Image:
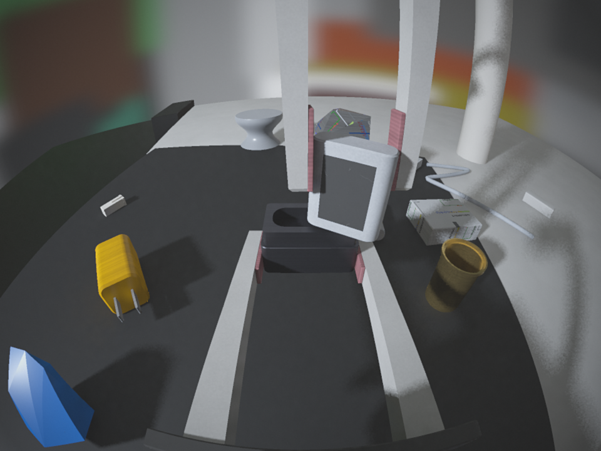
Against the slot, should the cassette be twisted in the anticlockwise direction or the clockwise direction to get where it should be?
anticlockwise
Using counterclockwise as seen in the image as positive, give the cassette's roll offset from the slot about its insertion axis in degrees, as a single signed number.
-26
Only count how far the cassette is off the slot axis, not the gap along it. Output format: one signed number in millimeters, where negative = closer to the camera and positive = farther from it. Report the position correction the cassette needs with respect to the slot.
6
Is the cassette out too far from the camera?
No
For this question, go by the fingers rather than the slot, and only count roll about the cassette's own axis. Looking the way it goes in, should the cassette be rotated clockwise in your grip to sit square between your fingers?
No
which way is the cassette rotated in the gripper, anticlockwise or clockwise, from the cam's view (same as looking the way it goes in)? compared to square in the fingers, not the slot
clockwise
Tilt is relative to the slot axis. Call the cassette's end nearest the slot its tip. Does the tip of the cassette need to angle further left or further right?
Further right
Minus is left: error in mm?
14 mm
